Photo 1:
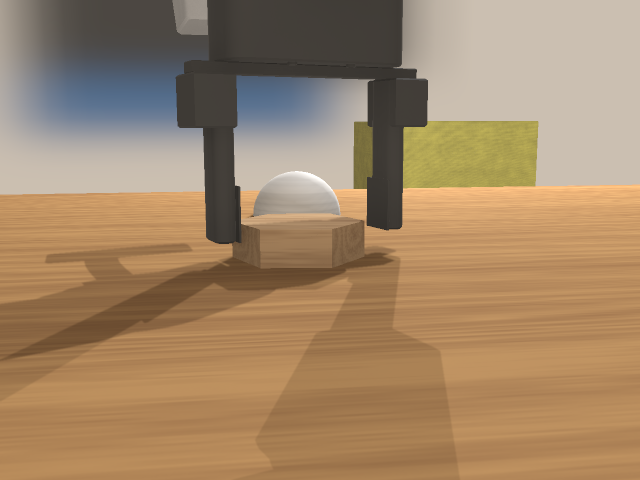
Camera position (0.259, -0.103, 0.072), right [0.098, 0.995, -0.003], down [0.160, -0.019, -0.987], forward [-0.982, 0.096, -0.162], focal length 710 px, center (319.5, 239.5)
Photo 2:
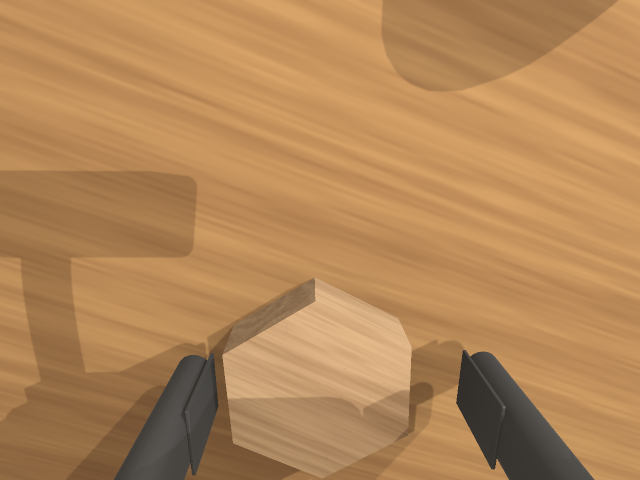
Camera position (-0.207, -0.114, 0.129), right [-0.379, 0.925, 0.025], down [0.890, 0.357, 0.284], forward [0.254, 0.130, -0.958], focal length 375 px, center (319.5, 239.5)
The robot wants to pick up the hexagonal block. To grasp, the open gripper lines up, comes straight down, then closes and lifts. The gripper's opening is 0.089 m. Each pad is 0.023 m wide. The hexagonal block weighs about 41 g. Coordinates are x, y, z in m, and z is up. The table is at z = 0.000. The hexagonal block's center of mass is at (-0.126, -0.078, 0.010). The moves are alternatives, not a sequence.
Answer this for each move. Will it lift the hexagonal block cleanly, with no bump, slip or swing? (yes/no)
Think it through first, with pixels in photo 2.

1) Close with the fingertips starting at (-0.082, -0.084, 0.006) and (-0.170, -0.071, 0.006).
Open fingertips: (264, 452) and (384, 276)
Their height above the table: 0.006 m
Way in: clear.
The fingers overlap it by 0.014 m from their tips.
Width at the pads: 0.063 m
Once gripped, the pads press on it head-on.
Weight: about 41 g
Center of mass: (318, 378), 0.001 m horizontally from the middle of where it's gripped
The pads can hold that.
Answer: yes

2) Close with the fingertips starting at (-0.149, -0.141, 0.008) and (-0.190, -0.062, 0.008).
Open fingertips: (172, 260) and (432, 239)
Their height above the table: 0.008 m
Way in: clear.
Between the pads: nothing. They close 0.002 m to the side of it.
Answer: no

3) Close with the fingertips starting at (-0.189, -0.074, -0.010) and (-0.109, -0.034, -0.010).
Open fingertips: (388, 216) and (393, 409)
Their height above the table: -0.010 m
Way in: a finger hits the table at (424, 424).
Answer: no

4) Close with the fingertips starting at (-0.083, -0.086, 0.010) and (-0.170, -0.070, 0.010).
Open fingertips: (256, 458) and (387, 282)
Their height above the table: 0.010 m
Way in: clear.
The fingers overlap it by 0.010 m from their tips.
Width at the pads: 0.064 m
Once gripped, the pads press on it about 5° from head-on.
Weight: about 41 g
Center of mass: (318, 378), 0.001 m horizontally from the middle of where it's gripped
The pads can hold that.
Answer: yes

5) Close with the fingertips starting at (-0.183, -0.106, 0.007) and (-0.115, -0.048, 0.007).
Open fingertips: (303, 208) and (377, 417)
Their height above the table: 0.007 m
Way in: a finger hits the hexagonal block at (353, 451).
Answer: no
